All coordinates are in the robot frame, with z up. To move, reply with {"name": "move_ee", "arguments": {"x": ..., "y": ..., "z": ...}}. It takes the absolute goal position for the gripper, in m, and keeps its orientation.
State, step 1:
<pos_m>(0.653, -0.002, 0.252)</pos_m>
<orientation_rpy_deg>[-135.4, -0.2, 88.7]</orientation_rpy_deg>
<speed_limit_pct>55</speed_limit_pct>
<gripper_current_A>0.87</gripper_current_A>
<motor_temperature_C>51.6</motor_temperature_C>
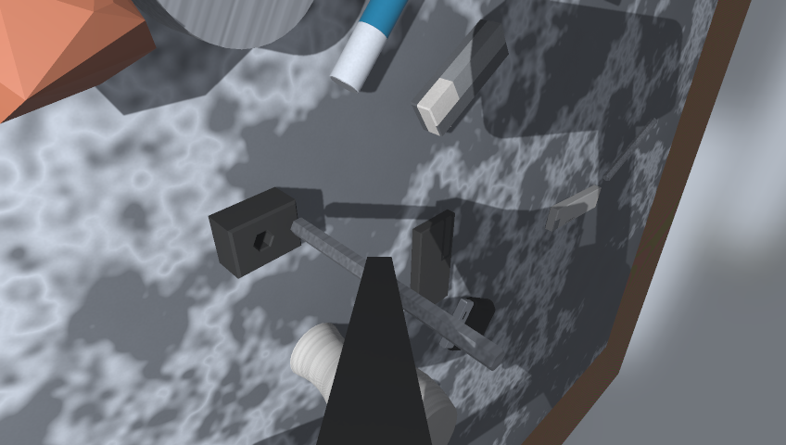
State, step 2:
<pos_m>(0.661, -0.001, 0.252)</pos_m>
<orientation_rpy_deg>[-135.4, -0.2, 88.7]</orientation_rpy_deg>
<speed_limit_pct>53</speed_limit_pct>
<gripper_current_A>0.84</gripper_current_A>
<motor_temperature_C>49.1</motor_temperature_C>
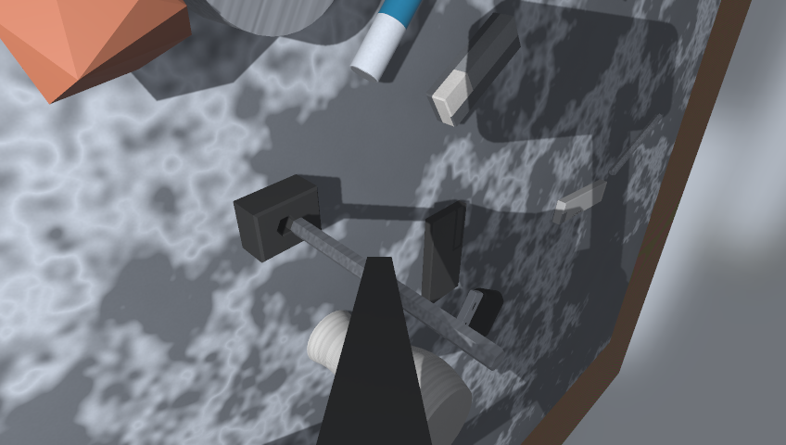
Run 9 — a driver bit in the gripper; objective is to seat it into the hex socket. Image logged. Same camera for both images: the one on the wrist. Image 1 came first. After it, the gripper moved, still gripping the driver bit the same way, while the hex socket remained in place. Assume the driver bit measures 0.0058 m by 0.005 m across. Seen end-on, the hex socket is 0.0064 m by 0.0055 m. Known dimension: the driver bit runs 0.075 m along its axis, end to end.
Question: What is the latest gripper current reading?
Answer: 0.84 A
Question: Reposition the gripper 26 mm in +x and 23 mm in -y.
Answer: {"name": "move_ee", "arguments": {"x": 0.687, "y": -0.024, "z": 0.252}}
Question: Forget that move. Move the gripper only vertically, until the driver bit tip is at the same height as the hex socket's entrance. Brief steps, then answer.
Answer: Now at (0.661, -0.001, 0.252)
Move by (0.000, 0.000, -0.002)
x: 0.661 + 0.000 = 0.661
y: -0.001 + 0.000 = -0.001
z: 0.252 - 0.002 = 0.250
Answer: {"name": "move_ee", "arguments": {"x": 0.661, "y": -0.001, "z": 0.250}}
